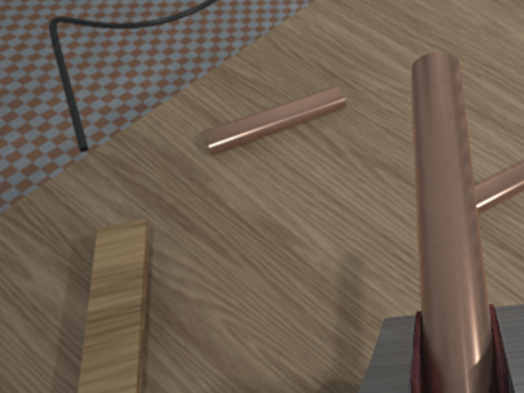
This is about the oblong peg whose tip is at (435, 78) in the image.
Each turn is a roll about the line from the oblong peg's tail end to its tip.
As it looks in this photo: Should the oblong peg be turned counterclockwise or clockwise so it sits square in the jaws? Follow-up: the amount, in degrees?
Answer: counterclockwise, 6°
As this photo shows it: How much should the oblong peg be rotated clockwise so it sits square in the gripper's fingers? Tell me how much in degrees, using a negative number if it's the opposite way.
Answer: -6
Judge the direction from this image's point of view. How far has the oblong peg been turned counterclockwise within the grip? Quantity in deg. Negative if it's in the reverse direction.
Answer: -6
